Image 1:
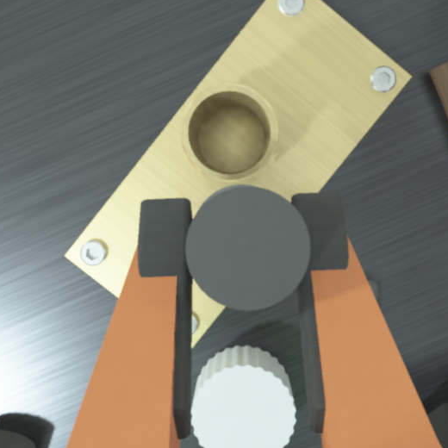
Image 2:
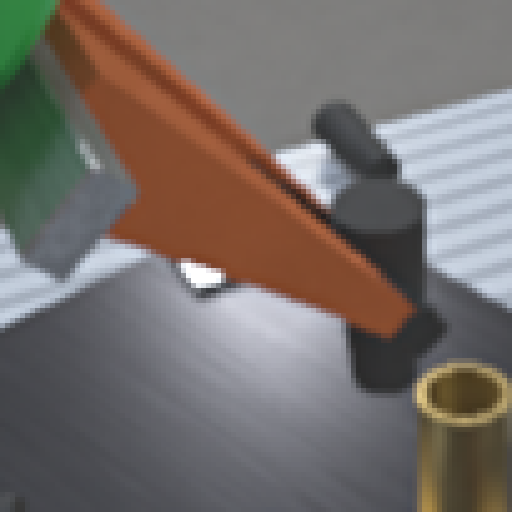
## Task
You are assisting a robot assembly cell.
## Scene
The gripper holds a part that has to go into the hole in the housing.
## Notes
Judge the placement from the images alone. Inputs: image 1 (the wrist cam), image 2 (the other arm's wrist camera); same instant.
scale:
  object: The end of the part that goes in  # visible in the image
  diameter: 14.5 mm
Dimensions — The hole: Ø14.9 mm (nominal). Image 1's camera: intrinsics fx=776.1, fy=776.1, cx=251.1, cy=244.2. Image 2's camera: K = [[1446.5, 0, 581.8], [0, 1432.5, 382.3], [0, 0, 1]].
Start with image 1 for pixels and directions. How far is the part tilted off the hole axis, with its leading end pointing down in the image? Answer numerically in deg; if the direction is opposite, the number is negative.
-1
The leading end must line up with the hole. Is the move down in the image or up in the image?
up
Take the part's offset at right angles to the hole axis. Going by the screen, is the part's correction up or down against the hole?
The correction is up on the screen.
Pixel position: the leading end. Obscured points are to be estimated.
[236, 223]
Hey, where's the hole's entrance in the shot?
[229, 132]
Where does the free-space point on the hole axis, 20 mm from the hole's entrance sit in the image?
[227, 127]
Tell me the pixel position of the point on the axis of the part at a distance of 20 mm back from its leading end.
[242, 235]
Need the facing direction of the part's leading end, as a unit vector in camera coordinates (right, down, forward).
[-0.06, -0.12, 0.99]
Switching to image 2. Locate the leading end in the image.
[385, 374]
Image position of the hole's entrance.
[463, 392]
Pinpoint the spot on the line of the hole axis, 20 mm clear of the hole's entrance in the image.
[463, 304]
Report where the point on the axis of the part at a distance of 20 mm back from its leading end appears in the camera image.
[381, 283]
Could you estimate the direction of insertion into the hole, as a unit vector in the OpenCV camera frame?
[-0.05, 0.78, 0.62]
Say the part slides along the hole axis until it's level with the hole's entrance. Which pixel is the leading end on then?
[387, 418]
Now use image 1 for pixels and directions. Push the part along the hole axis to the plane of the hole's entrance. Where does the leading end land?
[237, 219]
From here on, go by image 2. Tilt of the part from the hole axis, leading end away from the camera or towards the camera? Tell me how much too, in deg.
3 deg away
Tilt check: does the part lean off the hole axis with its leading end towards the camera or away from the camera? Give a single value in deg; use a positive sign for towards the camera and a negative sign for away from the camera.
-3
